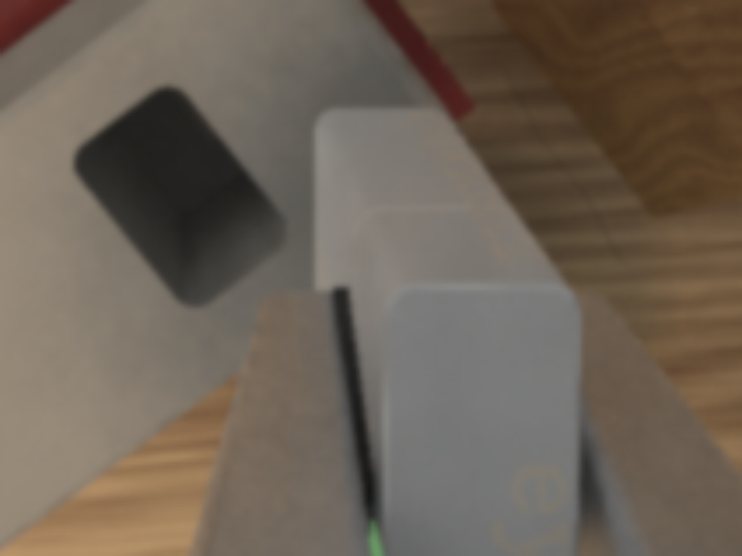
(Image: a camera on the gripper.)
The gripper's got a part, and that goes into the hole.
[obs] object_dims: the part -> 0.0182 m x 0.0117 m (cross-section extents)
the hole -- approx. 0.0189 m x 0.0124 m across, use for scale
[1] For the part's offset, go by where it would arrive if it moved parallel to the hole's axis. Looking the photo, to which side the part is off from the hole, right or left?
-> Right
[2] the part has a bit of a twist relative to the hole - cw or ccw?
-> cw
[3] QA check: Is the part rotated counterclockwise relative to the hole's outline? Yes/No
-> No
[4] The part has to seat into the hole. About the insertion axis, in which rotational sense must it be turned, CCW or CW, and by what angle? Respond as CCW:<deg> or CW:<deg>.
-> CCW:38
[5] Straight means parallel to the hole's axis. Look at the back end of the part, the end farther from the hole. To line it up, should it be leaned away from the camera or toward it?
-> Away
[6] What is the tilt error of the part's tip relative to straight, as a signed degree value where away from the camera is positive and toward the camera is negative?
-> +4°
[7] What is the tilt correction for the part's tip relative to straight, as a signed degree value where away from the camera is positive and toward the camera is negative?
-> -4°
